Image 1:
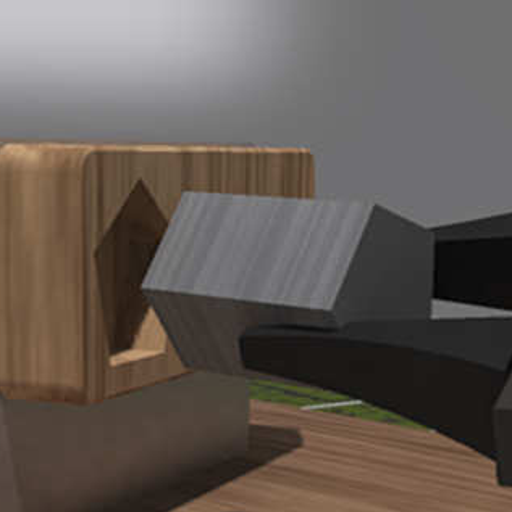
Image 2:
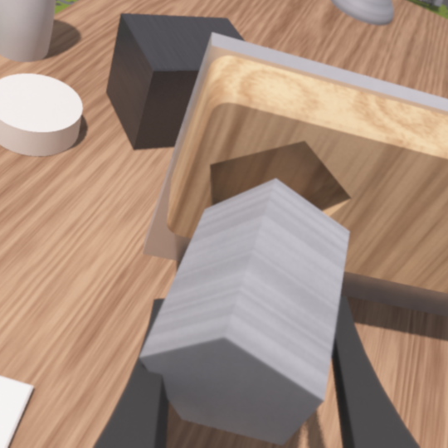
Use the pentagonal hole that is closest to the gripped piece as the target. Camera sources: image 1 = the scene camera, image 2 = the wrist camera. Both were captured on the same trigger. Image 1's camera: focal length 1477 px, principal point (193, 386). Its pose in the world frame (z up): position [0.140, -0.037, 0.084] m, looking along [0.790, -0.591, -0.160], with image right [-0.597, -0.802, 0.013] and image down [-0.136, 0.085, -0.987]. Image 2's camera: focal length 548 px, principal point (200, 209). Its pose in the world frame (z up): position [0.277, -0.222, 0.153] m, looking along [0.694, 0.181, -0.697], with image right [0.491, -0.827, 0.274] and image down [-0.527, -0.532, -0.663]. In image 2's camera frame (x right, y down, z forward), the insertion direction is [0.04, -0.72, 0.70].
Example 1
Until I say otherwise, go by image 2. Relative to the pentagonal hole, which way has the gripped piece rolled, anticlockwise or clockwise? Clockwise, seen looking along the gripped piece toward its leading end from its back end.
Anticlockwise
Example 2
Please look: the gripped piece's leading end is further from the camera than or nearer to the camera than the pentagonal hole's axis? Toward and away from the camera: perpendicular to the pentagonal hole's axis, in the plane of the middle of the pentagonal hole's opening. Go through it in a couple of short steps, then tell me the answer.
Image 2: leading end at (274, 237), pentagonal hole at (273, 198)
Image 1: leading end at (202, 277), pentagonal hole at (139, 278)
Let g be the gap along the axis, d the offset away from image 2's camera, and s the offset to the right in image 2
s ≈ -0.6 mm
In image 2 it looks 9.6 mm out along the axis: 0.71 g + 0.71 d = 9.6
In image 1 it looks -0.8 mm across the axis (down is positive): 0.87 d - 0.5 s = -0.8
Solving: g = 14.8 mm, d = -1.3 mm
Answer: Nearer
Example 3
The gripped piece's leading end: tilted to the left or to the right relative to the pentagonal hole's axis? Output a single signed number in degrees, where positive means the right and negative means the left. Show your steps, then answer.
Leading end at (274, 237)
30 mm back along its center line: (245, 334)
If it were straight, that would be at (282, 344)
The difference has a component of 35.4 px to the left
At about 4.77 px/mm, that's 35.4 / 4.77 = 7.4 mm
Its back end leans asin(7.4 / 30) = 14° that way, so its leading end points to the right
Answer: 14
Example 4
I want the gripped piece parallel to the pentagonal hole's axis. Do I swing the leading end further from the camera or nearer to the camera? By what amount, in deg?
Nearer, 5°
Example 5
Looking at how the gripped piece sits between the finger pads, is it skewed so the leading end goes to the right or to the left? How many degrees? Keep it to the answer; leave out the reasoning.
Right, 15°
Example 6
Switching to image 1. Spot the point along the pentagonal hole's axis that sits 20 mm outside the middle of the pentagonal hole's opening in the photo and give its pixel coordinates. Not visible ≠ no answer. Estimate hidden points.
(228, 283)
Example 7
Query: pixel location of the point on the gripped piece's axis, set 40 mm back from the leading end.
(370, 296)
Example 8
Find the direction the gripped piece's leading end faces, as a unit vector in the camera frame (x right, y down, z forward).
[-0.77, -0.13, 0.63]
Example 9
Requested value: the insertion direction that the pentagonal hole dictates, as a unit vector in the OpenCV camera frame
[-0.91, -0.08, 0.41]
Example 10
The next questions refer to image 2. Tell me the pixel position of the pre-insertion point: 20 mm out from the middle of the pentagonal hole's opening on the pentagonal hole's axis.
(278, 256)
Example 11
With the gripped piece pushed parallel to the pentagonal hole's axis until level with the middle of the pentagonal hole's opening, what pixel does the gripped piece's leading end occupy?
(271, 195)
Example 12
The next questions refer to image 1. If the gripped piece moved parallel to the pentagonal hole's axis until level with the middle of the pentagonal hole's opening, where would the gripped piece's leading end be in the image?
(137, 274)
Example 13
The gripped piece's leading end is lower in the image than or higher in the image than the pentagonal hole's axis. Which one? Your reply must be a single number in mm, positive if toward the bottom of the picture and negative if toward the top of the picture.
-0.8
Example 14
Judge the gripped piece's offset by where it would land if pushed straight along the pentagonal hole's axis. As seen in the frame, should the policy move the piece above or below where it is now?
Below
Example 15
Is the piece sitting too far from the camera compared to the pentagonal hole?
No
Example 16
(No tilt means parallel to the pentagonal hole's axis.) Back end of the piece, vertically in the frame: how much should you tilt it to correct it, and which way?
3°, up
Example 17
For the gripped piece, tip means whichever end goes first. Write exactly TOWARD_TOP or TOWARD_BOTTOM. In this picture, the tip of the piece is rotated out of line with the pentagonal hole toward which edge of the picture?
TOWARD_TOP
